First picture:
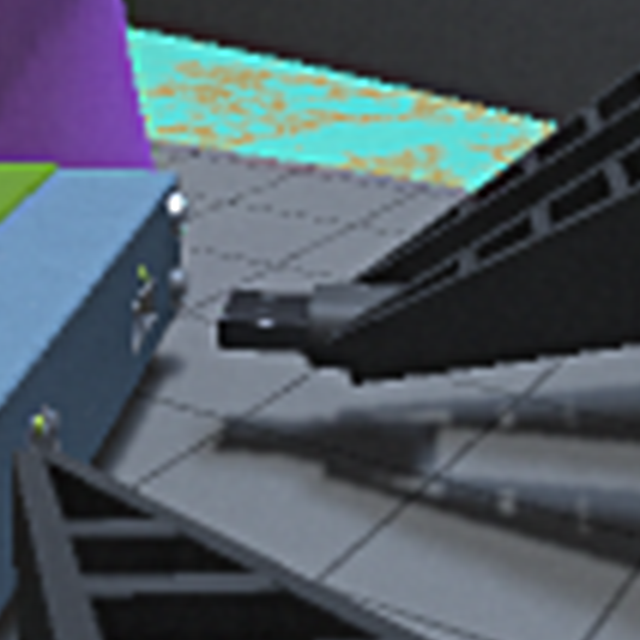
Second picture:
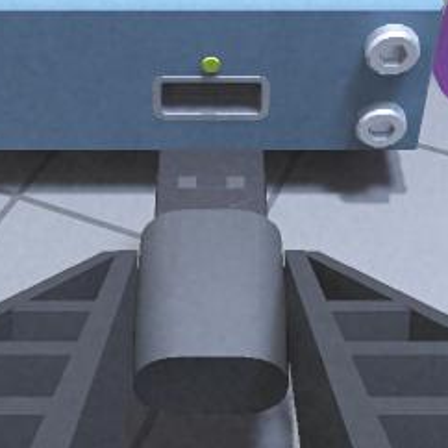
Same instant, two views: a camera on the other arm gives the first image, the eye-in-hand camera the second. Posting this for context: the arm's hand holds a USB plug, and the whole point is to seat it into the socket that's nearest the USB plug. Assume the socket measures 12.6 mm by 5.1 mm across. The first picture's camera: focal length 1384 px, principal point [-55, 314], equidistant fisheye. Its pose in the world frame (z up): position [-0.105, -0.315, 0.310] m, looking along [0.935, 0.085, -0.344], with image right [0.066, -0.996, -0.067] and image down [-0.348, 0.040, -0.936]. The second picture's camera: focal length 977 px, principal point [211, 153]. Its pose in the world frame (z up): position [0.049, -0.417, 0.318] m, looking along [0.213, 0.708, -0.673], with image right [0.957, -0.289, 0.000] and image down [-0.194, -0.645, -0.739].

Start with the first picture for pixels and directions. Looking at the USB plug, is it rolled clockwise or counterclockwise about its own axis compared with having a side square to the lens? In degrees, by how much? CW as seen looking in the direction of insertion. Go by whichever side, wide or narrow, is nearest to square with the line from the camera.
Hard to tell from this view: somewhere between 0.0° and 32.0° counterclockwise. I'd look again from closer, or from another side.
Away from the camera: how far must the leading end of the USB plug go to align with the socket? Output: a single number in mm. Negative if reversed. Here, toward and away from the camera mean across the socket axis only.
0.0
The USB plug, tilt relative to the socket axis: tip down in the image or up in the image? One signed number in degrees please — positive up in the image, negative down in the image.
0.0
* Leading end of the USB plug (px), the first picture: [225, 318]
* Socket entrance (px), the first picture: [143, 313]
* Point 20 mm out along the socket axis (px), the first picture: [285, 322]
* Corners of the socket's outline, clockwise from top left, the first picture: [152, 281], [153, 314], [133, 346], [132, 311]
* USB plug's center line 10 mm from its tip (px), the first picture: [296, 323]
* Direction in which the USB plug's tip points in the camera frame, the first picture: [-0.93, -0.06, 0.35]
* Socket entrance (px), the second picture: [211, 98]
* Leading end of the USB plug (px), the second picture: [211, 162]
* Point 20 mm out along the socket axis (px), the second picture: [211, 214]
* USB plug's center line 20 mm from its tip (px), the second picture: [211, 297]
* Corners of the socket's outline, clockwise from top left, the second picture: [159, 82], [262, 82], [261, 114], [160, 114]
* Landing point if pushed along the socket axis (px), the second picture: [211, 98]
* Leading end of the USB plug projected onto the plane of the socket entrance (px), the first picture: [143, 313]
